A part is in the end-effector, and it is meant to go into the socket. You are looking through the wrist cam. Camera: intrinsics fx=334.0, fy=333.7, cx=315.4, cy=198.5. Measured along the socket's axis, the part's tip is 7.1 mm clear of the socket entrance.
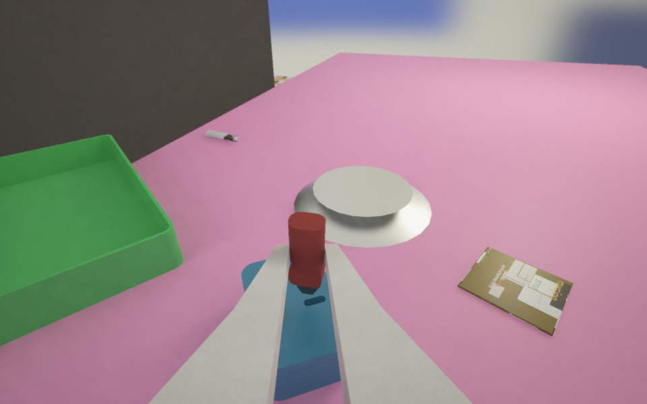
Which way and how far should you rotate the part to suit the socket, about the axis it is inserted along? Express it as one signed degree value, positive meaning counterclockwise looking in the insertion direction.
+29°
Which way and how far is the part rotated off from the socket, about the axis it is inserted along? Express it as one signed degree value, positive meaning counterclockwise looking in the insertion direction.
-29°
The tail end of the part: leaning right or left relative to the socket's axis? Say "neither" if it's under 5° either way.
neither
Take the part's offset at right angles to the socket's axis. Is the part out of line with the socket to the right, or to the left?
left
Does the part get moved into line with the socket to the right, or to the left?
right
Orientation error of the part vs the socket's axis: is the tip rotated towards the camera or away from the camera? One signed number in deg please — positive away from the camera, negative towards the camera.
+4
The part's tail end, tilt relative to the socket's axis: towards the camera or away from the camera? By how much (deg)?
4° towards
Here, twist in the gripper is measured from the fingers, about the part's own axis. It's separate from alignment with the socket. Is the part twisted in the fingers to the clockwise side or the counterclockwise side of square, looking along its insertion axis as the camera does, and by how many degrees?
the clockwise side, 13 degrees
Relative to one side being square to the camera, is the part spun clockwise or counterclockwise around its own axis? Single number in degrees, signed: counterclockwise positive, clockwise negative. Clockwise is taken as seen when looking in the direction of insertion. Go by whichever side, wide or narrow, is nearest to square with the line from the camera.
-13
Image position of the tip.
[307, 292]
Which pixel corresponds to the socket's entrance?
[314, 300]
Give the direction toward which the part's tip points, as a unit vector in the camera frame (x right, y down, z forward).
[-0.01, 0.81, 0.59]
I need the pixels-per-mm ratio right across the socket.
1.9
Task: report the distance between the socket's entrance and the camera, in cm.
18.5 cm
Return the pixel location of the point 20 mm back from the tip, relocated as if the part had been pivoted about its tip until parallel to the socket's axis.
[306, 263]
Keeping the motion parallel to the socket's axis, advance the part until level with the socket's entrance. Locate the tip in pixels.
[308, 301]
